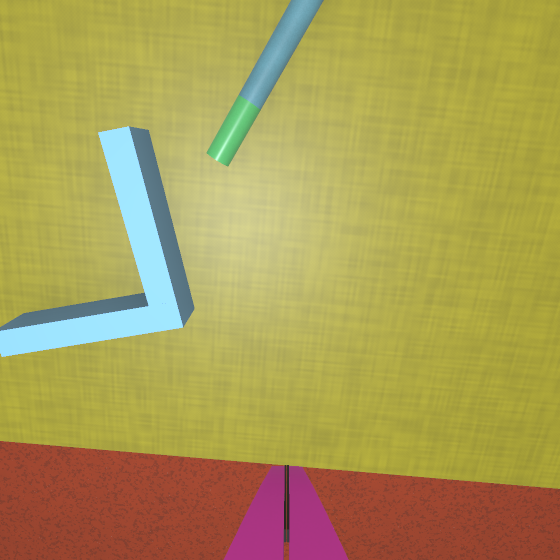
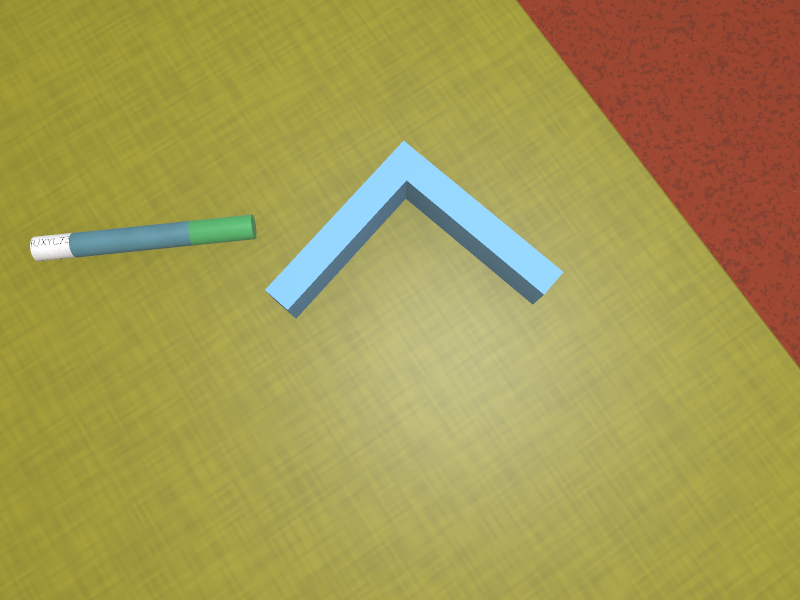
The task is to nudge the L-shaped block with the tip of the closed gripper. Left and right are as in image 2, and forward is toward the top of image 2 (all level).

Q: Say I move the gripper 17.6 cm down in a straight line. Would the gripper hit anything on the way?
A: Yes.
